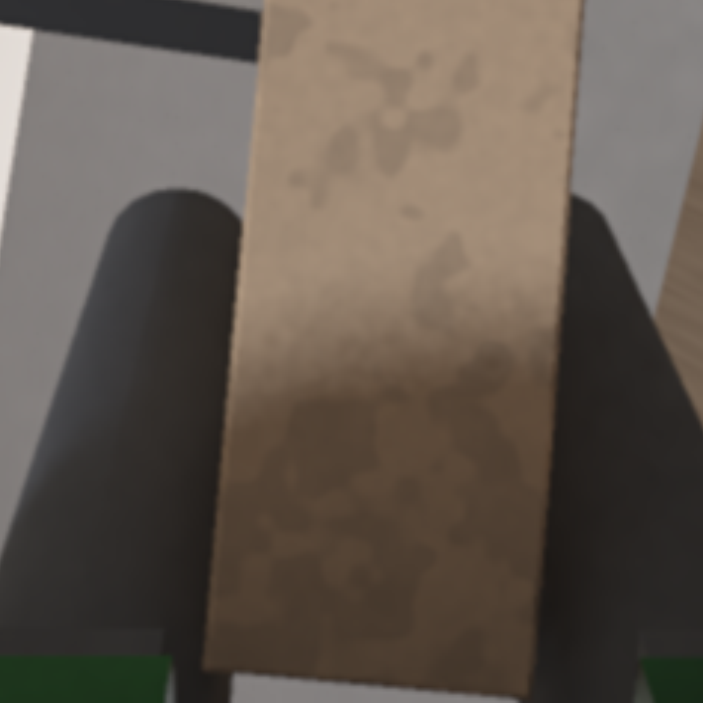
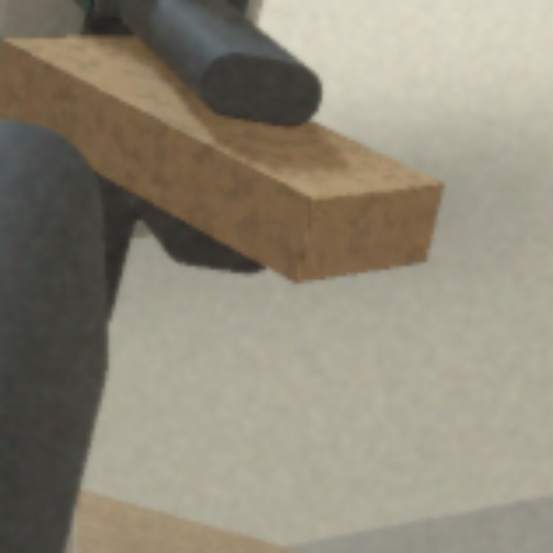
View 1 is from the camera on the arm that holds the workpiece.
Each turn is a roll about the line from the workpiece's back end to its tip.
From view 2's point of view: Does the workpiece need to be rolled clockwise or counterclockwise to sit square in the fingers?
Clockwise
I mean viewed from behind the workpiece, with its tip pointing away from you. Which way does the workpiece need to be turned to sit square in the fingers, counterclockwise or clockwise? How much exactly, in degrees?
Counterclockwise, 5 degrees
